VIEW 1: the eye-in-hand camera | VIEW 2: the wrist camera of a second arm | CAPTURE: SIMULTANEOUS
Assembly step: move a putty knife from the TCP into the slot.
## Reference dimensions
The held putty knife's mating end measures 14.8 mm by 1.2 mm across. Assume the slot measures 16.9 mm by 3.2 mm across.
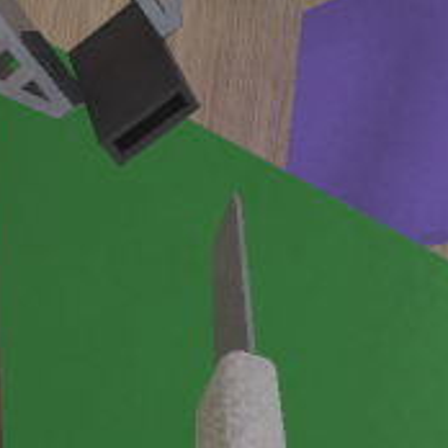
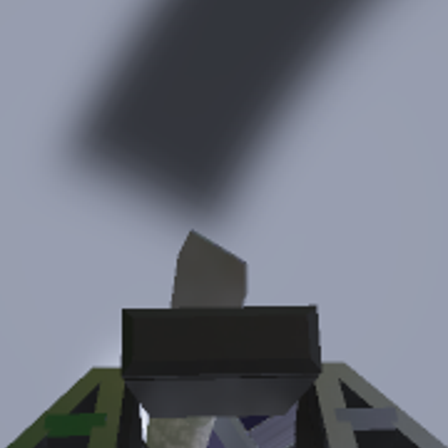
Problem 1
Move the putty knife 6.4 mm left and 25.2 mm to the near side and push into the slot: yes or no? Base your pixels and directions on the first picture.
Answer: No. Swing the putty knife's tail end 10.8° right and 15.7° to the far side, pivoting on its tip. Turn it 35.9° clockwise, as seen from its tail end. Then make that move, and push it straight in.
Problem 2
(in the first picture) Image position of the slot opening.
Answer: (150, 125)
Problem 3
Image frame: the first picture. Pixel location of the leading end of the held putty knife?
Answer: (224, 214)
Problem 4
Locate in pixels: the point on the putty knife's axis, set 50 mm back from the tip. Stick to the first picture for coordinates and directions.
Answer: (232, 350)
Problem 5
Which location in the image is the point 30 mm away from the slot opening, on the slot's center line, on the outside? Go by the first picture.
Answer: (189, 216)
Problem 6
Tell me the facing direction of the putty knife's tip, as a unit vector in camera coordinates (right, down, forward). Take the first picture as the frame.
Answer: [-0.05, -0.63, 0.78]
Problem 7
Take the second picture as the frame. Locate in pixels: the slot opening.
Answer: (216, 393)
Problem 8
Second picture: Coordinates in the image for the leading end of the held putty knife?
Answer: (218, 246)
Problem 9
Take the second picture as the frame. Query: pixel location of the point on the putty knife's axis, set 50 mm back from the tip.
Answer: (189, 377)
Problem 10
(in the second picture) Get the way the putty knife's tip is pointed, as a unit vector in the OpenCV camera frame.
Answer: [0.12, -0.63, -0.77]
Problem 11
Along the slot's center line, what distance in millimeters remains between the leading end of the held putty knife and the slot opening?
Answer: 4.9 mm
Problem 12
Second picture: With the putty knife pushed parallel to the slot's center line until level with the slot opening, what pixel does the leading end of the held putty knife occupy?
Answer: (218, 237)
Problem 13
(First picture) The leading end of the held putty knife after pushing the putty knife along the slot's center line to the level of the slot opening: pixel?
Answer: (218, 201)
